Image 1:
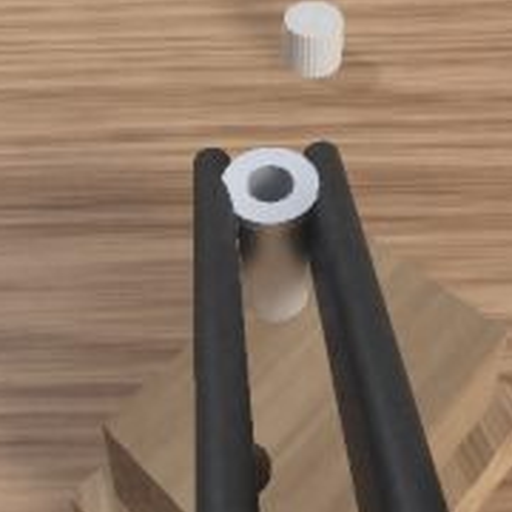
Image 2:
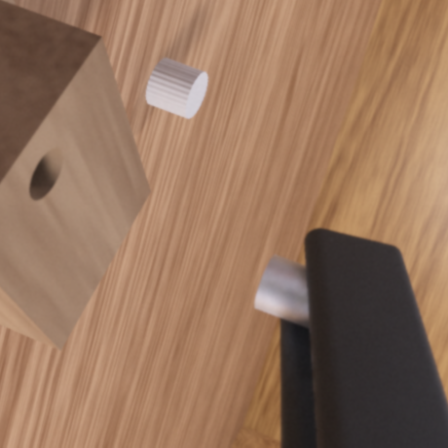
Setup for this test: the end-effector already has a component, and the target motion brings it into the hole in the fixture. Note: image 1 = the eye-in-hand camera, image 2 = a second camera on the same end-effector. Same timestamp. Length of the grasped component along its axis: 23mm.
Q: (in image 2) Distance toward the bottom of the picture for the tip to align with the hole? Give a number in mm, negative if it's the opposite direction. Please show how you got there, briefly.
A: Tip at x=265, y=281, hole at x=46, y=174
Gap along the axis ≈ 42.3 mm
Pushed straight in, it lands at x=53, y=195
Its miss has a component of 17.7 px toward the bottom of the picture
Scale that way ≈ 5.73 px/mm
Offset = 17.7 / 5.73 = 3.1 mm
Answer: -3.1
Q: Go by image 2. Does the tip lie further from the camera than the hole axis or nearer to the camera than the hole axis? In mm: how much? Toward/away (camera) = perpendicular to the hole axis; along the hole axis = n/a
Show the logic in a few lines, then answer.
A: Image 2: tip at x=265, y=281, hole at x=46, y=174
Image 1: tip at x=275, y=291, hole at x=242, y=468
Let g be the gap along the axis, d the offset away from image 2's camera, and s the offset downward in image 2
s ≈ 3.1 mm
In image 2 it looks 41.0 mm out along the axis: 0.91 g + 0.42 d - 0.01 s = 41.0
In image 1 it looks 22.7 mm out along the axis: 0.45 g + 0.78 d - 0.43 s = 22.7
Solving: g = 42.1 mm, d = 6.5 mm
Answer: 6.5 mm further
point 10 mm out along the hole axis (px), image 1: x=241, y=437
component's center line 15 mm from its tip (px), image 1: x=272, y=225
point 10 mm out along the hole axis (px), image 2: x=96, y=194
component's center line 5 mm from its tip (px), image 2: x=291, y=290
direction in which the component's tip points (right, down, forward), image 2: [-0.94, -0.30, 0.16]
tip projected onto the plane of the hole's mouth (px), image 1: x=275, y=443
